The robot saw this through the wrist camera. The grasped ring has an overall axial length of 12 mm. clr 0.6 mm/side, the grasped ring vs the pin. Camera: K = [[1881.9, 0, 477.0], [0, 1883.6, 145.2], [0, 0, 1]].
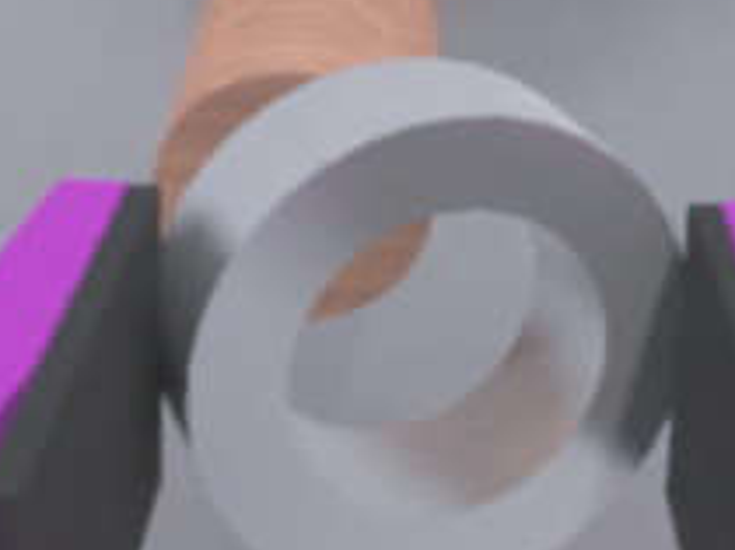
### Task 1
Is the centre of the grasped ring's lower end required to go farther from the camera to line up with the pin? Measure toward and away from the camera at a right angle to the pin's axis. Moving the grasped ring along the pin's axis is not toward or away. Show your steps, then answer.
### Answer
Leading end at [391, 291], pin at [292, 200]
Gap along the axis ≈ 8.6 mm
Pushed straight on, it lands at [395, 229]
Its miss has a component of 17.7 px farther from the camera
Scale that way ≈ 12.24 px/mm
Offset = 17.7 / 12.24 = 1.4 mm
Final answer: no

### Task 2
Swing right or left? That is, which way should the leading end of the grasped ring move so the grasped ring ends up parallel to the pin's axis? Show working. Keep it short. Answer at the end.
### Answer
Leading end at [391, 291]
10 mm back along its center line: [441, 355]
If it were straight, that would be at [386, 372]
The difference has a component of 52.9 px right
At about 15.79 px/mm, that's 52.9 / 15.79 = 3.4 mm
Its tail end leans asin(3.4 / 10) = 20° that way, so its leading end points left
Final answer: right

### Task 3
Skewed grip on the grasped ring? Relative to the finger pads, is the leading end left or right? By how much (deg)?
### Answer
left, 20°

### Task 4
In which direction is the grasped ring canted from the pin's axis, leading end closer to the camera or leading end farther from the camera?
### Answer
farther

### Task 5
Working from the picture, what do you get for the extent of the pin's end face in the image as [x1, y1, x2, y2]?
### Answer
[152, 72, 433, 320]

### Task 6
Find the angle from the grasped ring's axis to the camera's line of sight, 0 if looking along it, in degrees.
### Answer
31°

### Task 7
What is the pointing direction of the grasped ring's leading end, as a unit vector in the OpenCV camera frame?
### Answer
[-0.36, -0.34, 0.87]

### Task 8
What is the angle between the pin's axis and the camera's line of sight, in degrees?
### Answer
29°

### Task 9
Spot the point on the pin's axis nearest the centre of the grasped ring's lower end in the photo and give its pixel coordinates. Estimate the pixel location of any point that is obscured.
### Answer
[282, 260]
